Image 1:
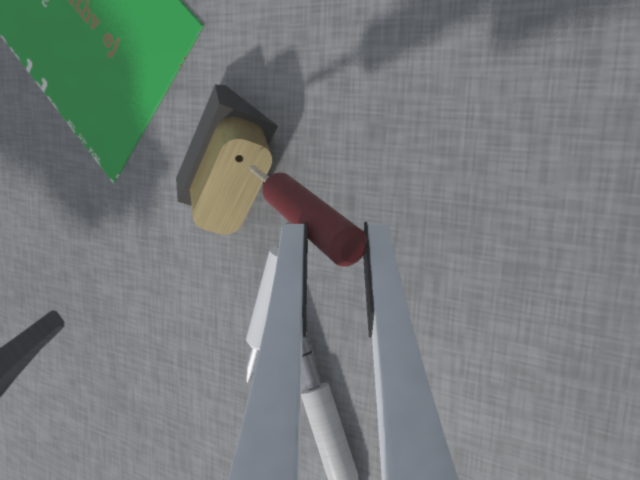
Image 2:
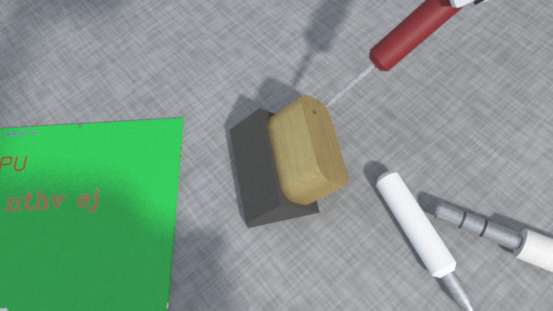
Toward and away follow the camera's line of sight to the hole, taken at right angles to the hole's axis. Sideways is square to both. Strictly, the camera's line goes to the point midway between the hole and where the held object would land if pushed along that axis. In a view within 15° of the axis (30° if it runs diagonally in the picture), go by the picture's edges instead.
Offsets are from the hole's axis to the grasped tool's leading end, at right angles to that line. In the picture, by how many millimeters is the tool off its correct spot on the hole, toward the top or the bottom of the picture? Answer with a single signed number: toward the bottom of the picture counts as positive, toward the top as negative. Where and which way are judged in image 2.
+1.2 mm
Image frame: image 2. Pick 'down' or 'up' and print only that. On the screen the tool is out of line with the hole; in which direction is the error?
down
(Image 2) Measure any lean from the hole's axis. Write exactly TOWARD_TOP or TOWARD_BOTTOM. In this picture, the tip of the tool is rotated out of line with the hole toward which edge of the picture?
TOWARD_BOTTOM
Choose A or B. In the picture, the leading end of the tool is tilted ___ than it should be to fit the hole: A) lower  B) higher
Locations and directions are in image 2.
A
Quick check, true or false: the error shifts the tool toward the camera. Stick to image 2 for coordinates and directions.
False
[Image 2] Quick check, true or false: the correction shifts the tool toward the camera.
True
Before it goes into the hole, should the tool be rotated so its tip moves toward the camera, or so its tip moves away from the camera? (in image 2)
It should be rotated so its tip moves away from the camera.
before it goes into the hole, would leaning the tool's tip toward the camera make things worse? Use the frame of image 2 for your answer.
yes
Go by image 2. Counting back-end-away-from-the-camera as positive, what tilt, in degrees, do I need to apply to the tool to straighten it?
-14 degrees
